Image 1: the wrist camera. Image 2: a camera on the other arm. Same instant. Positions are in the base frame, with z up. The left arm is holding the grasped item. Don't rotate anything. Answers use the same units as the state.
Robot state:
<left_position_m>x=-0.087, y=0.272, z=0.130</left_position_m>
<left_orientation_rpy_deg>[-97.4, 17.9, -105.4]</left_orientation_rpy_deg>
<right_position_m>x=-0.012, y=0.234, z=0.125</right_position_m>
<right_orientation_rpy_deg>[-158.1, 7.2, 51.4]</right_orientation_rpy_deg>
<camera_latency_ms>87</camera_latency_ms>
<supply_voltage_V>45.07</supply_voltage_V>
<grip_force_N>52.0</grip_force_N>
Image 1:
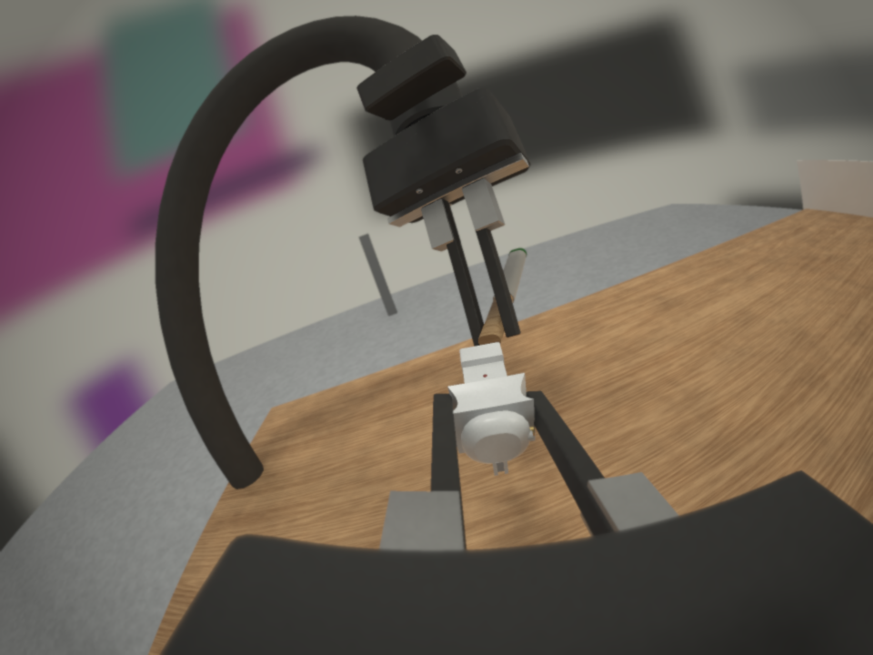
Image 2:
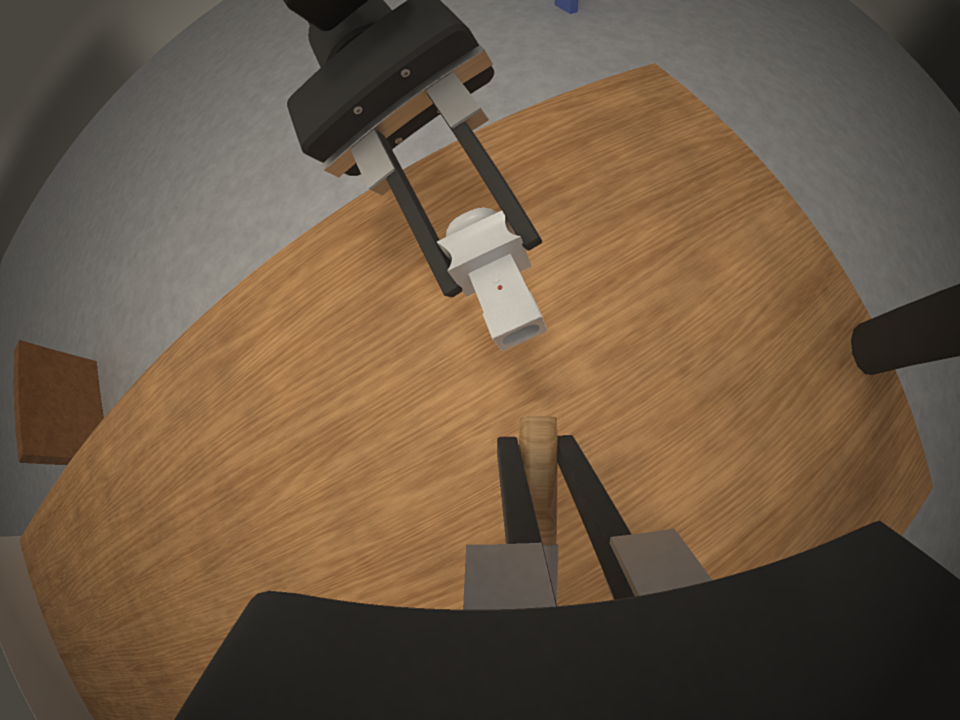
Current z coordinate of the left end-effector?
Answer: 0.130
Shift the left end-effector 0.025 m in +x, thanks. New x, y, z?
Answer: x=-0.062, y=0.272, z=0.130
